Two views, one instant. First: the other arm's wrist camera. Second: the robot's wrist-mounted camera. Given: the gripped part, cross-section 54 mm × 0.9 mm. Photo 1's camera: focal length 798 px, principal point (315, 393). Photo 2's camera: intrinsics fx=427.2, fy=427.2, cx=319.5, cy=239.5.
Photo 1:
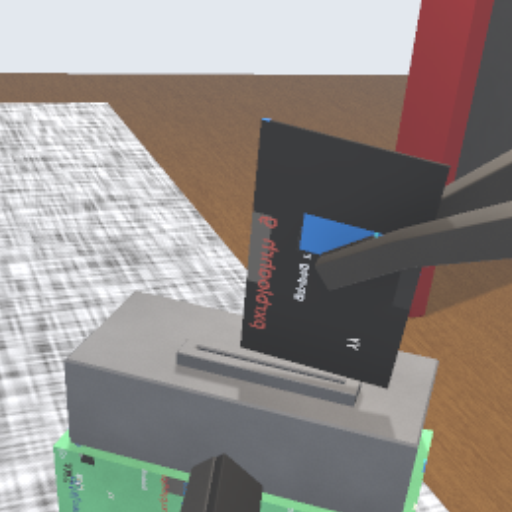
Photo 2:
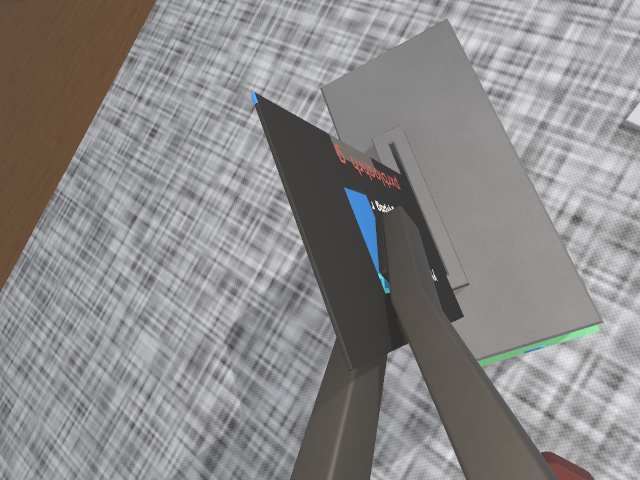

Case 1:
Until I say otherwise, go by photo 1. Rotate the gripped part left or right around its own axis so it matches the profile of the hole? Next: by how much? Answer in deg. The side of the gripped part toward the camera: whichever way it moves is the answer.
1 degree left
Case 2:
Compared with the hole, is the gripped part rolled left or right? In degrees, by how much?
1 degree right
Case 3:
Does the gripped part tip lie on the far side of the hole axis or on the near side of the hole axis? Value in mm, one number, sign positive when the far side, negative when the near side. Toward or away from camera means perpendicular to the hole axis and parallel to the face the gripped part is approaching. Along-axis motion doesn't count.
-3.4
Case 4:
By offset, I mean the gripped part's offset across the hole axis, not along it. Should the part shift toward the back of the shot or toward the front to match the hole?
Toward the back
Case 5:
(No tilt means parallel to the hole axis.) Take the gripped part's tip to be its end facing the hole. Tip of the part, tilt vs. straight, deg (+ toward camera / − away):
-10°
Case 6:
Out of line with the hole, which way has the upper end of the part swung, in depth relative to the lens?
Toward the lens
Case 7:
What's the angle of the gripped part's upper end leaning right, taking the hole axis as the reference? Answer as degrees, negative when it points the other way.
+2
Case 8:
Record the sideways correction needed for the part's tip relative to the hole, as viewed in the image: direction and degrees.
Right, 2°
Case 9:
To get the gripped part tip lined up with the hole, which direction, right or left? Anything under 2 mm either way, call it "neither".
left
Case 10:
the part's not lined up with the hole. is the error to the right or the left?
to the right
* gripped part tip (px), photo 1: (313, 367)
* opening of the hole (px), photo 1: (269, 364)
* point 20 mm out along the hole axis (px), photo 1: (274, 315)
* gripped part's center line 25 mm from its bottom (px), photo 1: (323, 312)
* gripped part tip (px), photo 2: (430, 243)
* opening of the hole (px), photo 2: (416, 205)
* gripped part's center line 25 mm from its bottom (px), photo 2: (408, 239)
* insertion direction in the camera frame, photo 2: [0.38, 0.18, 0.91]
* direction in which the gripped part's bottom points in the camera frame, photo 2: [0.50, 0.06, 0.86]
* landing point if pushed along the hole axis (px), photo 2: (432, 244)
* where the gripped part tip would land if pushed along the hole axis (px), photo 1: (312, 374)
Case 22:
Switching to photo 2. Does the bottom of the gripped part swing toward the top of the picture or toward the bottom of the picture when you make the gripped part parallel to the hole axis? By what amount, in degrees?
7 degrees down
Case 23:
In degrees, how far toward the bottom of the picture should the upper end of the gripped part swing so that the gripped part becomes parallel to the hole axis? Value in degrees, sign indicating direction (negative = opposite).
-7
